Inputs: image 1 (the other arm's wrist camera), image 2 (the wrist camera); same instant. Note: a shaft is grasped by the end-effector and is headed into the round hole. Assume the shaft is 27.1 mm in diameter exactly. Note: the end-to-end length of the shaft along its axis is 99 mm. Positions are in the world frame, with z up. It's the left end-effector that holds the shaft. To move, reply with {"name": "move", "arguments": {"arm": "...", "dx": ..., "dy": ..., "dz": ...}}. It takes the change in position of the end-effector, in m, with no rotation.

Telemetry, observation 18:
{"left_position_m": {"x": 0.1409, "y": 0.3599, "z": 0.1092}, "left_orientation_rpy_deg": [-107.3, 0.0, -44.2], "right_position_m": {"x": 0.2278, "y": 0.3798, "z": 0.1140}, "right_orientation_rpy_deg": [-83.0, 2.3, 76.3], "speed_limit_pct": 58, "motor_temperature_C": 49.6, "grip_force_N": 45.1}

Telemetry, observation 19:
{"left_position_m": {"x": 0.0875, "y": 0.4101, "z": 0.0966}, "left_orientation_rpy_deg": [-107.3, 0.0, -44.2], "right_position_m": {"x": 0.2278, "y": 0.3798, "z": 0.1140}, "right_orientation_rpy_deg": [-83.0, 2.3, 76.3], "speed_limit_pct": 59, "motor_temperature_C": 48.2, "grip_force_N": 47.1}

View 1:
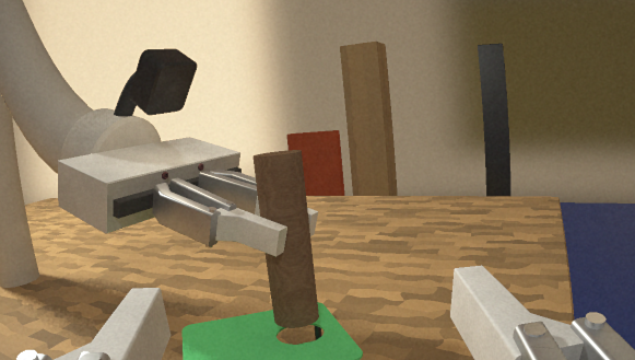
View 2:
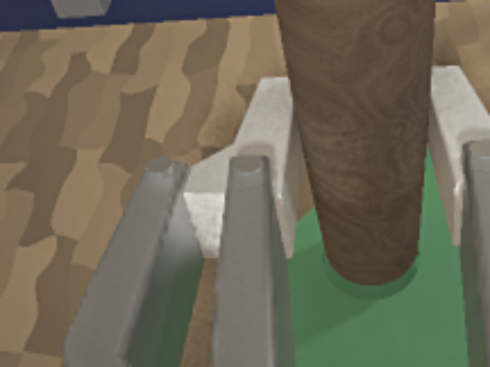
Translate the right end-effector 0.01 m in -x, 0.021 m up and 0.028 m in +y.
{"name": "move", "arguments": {"arm": "right", "dx": -0.0100, "dy": 0.0280, "dz": 0.0210}}

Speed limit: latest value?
59%

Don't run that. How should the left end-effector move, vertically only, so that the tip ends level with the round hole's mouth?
{"name": "move", "arguments": {"arm": "left", "dx": 0.0000, "dy": 0.0000, "dz": -0.0103}}
